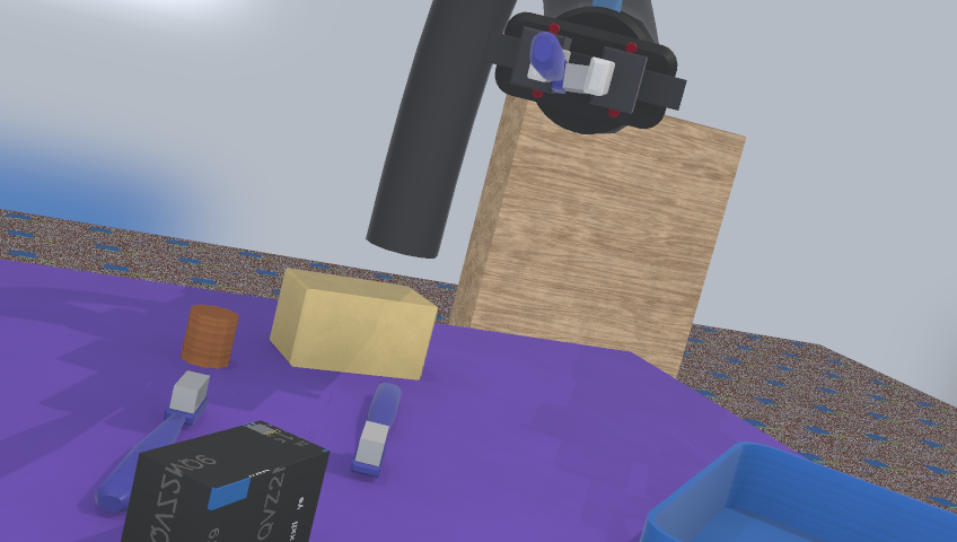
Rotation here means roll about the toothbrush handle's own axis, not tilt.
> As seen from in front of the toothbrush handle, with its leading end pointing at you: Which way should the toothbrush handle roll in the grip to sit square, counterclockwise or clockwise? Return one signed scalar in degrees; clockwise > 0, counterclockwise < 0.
7
